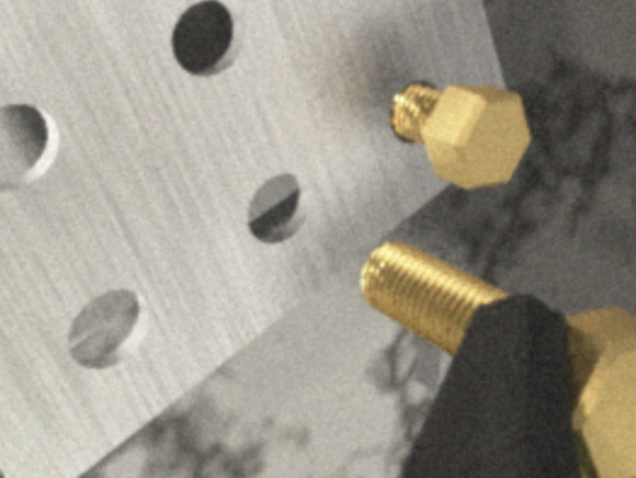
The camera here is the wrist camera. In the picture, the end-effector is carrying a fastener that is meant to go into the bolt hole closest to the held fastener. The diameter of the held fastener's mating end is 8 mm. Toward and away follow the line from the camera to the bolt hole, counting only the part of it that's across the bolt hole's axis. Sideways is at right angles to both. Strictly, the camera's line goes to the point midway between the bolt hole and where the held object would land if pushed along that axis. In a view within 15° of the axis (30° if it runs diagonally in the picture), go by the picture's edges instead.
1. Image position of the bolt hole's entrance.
[280, 208]
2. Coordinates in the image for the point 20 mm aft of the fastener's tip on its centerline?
[494, 333]
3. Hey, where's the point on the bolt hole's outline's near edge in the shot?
[254, 194]
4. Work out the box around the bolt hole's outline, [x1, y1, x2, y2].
[247, 173, 311, 243]
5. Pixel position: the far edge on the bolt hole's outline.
[304, 222]
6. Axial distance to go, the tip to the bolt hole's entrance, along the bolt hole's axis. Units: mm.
23.9 mm
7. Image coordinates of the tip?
[390, 275]
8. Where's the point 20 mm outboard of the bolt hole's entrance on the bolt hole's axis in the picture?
[372, 260]
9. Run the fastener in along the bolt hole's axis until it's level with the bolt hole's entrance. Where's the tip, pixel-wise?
[277, 211]
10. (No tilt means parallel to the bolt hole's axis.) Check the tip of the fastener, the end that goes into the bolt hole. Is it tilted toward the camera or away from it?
Away from it
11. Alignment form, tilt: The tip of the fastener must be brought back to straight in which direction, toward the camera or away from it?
The tip must be brought back 9° toward the camera.
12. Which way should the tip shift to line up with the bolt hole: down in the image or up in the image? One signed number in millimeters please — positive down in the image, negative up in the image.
-0.4
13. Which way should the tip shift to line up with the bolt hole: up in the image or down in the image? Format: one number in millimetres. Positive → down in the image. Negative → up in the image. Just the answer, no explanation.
-0.4
